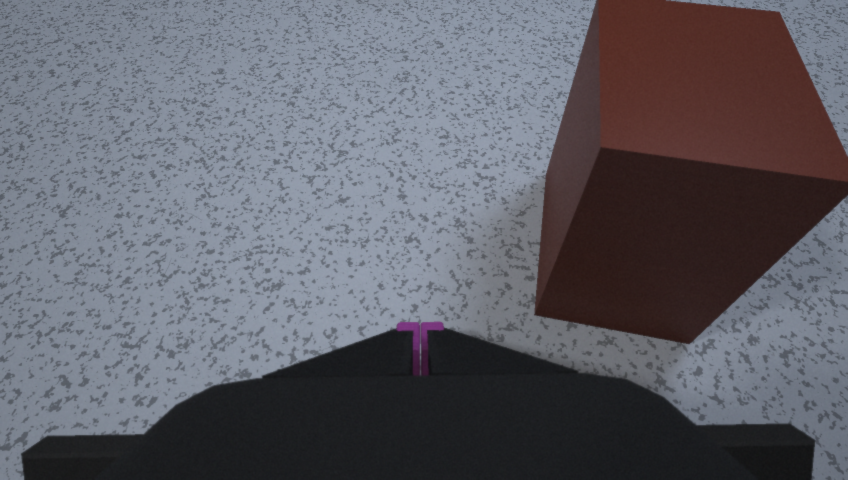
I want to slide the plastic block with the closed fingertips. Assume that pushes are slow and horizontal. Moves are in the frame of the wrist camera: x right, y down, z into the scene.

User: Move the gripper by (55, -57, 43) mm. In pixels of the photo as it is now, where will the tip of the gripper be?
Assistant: (565, 172)

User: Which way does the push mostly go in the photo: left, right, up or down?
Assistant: up

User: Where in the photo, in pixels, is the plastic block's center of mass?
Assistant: (646, 176)

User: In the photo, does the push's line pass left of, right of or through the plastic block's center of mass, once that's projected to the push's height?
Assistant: Left of it

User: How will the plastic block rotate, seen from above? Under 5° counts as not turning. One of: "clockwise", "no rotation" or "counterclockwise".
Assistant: clockwise

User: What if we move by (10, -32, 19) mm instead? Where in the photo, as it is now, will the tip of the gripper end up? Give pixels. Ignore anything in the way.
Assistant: (450, 237)
